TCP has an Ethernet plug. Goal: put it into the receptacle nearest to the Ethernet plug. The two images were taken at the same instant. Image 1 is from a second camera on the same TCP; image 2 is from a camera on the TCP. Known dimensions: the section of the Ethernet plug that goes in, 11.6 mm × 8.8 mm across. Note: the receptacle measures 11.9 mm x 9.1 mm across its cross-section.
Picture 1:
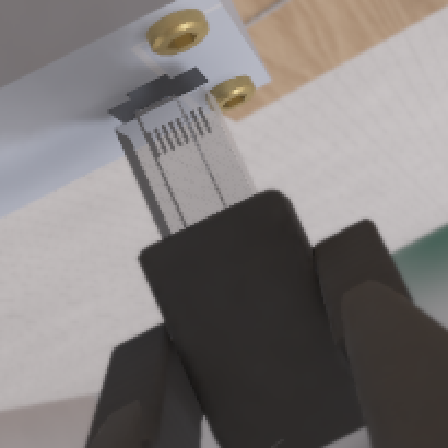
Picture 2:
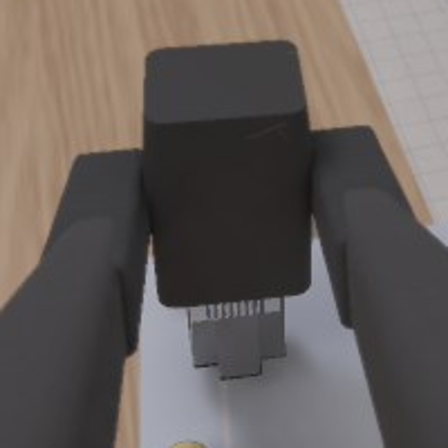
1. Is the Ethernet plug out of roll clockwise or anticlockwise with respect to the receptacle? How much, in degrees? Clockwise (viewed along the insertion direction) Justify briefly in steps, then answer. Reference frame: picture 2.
Across its tip, its midline runs from (191, 344) to (282, 334)
Matched to the receptacle, that would run from (191, 344) to (282, 334)
So it's rolled about 0°
=> 0 degrees

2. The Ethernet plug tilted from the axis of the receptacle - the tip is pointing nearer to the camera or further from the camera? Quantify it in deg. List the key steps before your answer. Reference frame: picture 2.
If it were straight, the Ethernet plug would be seen about 34° from end-on
It's seen about 37° from end-on
Its rear end leans 37 - 34 = 3° further from the camera, so its tip points nearer to the camera
=> nearer, 3 degrees

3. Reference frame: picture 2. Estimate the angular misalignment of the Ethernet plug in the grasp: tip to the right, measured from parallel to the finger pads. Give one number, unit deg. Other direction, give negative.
-1

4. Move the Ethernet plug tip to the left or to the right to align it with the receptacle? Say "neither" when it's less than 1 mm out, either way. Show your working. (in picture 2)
Tip at (237, 339), receptacle at (238, 339)
Gap along the axis ≈ 2.8 mm
Pushed straight in, it lands at (238, 352)
Its miss has a component of 1.4 px to the left
Scale that way ≈ 7.75 px/mm
Offset = 1.4 / 7.75 = 0.2 mm
=> neither

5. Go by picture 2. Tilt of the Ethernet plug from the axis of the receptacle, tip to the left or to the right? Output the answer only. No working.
left

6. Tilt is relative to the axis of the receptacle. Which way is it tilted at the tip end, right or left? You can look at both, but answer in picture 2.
left

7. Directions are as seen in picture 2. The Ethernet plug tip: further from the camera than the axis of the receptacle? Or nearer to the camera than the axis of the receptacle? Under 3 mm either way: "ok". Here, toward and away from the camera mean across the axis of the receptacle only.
ok
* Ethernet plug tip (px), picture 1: (165, 111)
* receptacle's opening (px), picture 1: (159, 96)
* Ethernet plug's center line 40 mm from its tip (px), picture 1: (303, 421)
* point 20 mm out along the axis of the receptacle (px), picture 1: (226, 240)
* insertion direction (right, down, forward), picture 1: [-0.45, -0.86, 0.23]
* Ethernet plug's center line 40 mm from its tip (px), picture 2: (225, 102)
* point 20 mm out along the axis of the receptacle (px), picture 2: (229, 241)
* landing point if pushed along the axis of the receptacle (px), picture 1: (155, 91)
